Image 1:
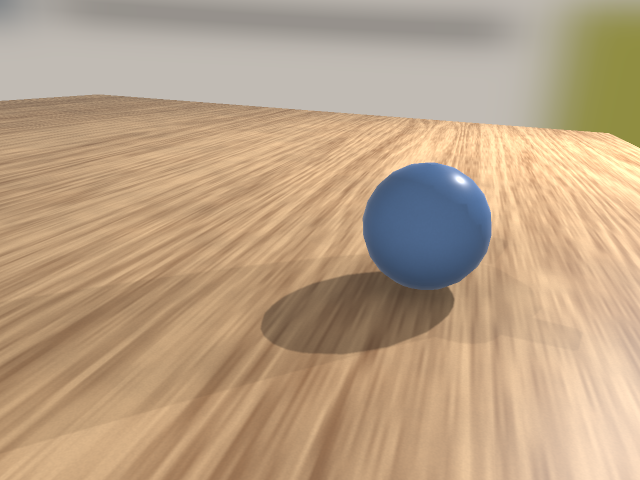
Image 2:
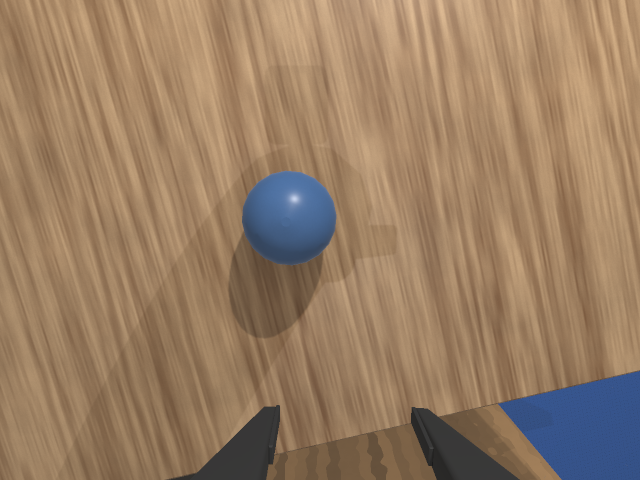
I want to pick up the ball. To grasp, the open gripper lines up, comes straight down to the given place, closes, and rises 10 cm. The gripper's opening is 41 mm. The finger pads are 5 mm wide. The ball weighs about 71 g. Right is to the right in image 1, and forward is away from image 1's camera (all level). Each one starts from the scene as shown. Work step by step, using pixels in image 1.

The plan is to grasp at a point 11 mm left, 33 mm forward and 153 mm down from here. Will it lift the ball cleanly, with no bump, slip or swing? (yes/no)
Open fingertips: (366, 223) and (454, 241)
Their height above the table: 35 mm
Way in: clear.
The fingers overlap it by 14 mm from their tips.
They meet a corner or a slope.
That's too steep for friction to hold.
Answer: no

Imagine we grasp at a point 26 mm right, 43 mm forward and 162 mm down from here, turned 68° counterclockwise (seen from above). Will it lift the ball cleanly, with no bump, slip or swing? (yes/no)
Open fingertips: (455, 256) and (509, 241)
Their height above the table: 25 mm
Way in: a finger hits the ball at (456, 211).
Answer: no
